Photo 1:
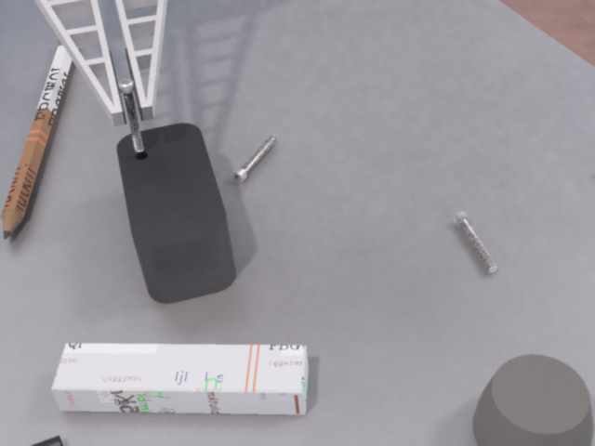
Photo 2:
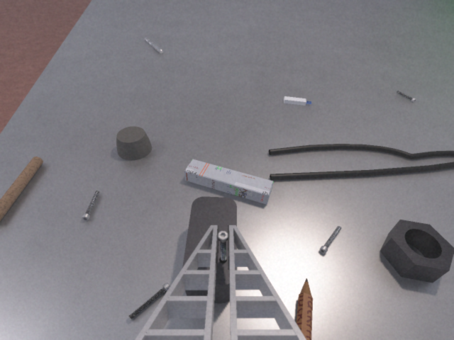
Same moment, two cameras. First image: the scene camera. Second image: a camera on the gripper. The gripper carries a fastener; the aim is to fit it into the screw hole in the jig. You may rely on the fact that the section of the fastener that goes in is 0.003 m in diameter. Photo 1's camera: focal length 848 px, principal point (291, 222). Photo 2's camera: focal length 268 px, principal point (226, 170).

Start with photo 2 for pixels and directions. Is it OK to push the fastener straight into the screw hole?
No. Swing the fastener's upper end 4 degrees farther from the camera, pivoting on its leading end. Then slide it straight in.
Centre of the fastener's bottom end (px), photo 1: (139, 149)
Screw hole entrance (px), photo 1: (141, 155)
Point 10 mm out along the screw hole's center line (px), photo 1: (135, 131)
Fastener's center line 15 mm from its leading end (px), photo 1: (131, 110)
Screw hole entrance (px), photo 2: (223, 259)
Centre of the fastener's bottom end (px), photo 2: (223, 258)
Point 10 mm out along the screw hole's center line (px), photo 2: (223, 250)
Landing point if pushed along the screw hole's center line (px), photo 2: (223, 260)
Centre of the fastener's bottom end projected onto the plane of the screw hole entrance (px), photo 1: (140, 155)
